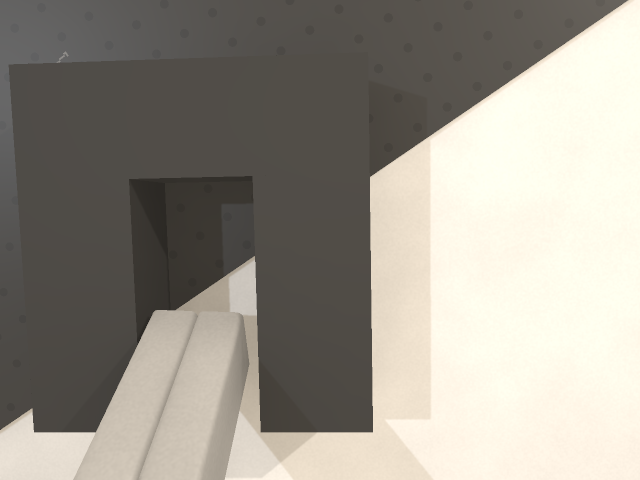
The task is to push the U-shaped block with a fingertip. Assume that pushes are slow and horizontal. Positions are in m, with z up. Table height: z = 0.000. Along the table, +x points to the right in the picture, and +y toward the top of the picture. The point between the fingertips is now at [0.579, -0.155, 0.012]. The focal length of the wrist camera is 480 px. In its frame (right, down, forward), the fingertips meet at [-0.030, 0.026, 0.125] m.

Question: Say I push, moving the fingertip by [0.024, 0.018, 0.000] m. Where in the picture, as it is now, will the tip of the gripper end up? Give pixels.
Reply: [296, 269]

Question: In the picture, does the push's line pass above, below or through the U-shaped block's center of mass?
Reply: Below it

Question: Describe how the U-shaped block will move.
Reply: It slides, and turns counterclockwise by about 20° (seen from above).

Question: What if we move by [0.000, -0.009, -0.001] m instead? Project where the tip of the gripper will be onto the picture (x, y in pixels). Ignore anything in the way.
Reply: [205, 369]
